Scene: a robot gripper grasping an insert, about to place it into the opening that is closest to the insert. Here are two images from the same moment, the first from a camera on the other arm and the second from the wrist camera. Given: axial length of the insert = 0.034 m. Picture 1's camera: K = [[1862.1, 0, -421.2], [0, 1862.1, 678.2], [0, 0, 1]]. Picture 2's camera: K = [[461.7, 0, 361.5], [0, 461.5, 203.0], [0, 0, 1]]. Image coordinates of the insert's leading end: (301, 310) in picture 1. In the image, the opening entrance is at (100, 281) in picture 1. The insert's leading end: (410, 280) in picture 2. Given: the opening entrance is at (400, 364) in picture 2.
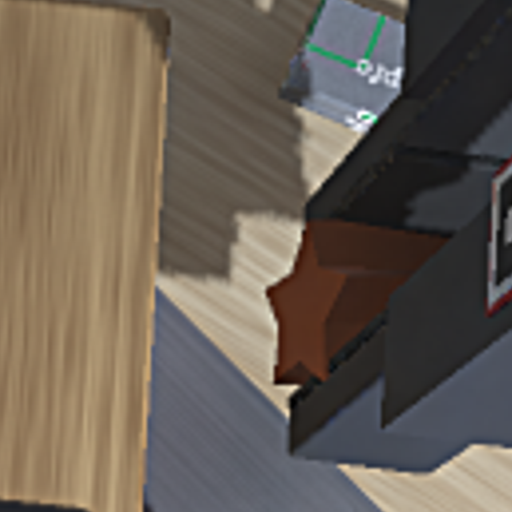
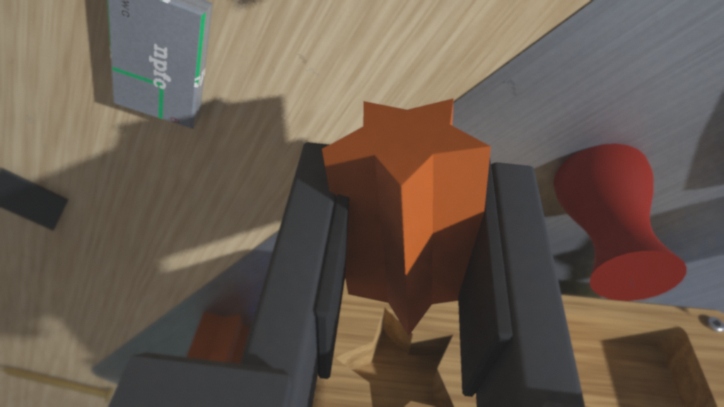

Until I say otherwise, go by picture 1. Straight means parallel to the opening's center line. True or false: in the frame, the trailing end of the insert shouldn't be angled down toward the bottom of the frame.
False
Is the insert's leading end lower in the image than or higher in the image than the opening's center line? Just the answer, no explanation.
Lower
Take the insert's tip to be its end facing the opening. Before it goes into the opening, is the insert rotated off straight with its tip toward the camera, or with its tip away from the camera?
It's rotated with its tip toward the camera.
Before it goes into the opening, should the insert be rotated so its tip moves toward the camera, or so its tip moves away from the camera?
It should be rotated so its tip moves away from the camera.
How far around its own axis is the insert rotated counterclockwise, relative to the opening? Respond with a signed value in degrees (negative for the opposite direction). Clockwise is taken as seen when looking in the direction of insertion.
18
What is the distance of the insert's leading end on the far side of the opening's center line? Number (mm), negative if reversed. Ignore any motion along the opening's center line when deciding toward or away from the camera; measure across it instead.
3.8
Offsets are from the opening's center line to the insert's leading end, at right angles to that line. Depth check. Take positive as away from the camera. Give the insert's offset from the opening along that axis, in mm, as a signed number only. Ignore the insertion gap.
+3.8
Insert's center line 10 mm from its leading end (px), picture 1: (367, 312)
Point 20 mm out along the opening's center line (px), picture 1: (240, 297)
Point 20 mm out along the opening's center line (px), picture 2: (408, 323)
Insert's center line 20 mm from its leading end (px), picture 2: (408, 204)
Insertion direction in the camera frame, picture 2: [-0.03, 0.69, 0.73]
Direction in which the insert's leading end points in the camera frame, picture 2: [0.09, 0.76, 0.65]
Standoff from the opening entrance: 30.1 mm
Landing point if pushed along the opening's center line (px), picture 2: (398, 349)
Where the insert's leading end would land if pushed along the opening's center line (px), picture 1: (93, 287)
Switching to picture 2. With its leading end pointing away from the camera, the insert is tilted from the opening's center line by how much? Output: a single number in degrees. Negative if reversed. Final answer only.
-4
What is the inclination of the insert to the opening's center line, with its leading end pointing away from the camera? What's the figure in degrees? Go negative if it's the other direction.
-4
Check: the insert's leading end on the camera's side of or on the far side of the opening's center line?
Far side
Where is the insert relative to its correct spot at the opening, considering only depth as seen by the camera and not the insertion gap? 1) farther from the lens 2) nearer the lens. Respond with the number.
1
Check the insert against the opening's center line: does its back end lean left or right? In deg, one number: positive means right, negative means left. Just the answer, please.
-8
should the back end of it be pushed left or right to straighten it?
right
